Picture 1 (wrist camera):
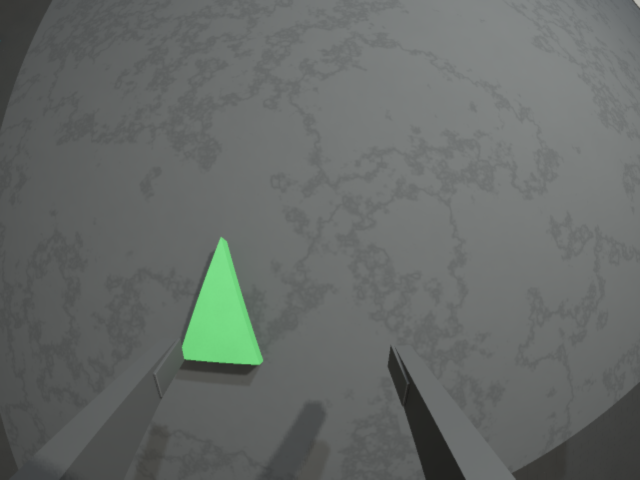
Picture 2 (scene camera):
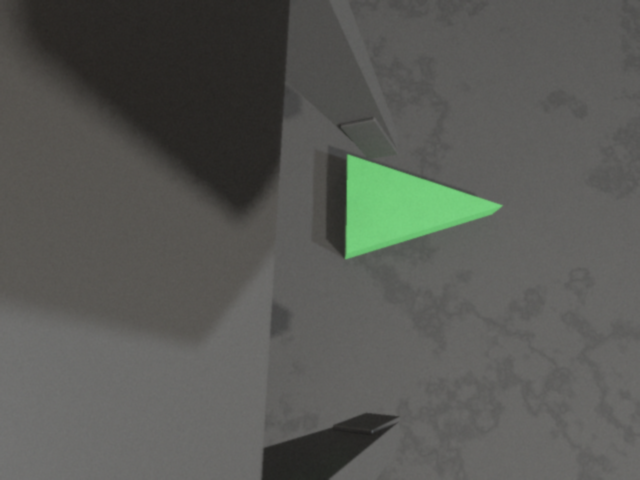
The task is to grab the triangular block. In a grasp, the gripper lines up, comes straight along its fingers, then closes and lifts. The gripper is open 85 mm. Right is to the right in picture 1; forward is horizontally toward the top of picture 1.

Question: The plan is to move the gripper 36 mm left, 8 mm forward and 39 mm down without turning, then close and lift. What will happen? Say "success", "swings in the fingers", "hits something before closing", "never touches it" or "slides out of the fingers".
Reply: success

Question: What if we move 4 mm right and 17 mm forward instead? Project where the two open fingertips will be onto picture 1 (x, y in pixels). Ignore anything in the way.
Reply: (191, 310) and (397, 314)

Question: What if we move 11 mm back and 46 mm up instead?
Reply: (127, 402) and (428, 416)

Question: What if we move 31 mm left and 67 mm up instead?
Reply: (5, 354) and (317, 411)
